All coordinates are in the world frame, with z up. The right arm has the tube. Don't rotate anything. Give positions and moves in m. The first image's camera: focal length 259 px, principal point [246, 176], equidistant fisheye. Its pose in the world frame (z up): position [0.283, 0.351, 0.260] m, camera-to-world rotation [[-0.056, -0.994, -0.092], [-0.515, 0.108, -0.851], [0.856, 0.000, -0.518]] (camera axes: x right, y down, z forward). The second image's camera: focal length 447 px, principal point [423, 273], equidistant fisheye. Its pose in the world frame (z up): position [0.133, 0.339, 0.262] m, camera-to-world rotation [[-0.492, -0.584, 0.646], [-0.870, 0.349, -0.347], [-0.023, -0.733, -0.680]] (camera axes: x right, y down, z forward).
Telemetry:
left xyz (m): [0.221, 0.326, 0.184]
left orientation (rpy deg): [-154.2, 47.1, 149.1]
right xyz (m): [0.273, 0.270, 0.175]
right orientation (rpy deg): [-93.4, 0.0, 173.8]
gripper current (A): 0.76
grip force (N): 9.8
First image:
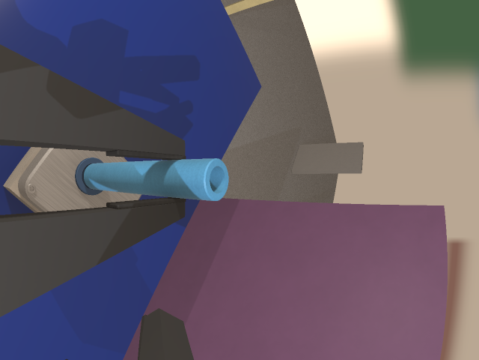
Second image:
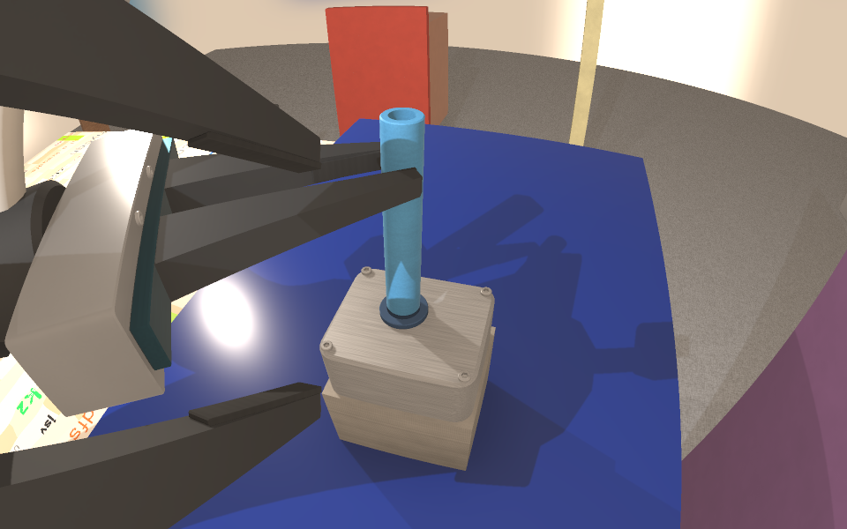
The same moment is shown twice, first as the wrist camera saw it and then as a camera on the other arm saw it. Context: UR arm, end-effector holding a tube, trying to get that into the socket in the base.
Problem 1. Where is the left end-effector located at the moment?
[0.221, 0.326, 0.184]

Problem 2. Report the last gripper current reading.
0.76 A
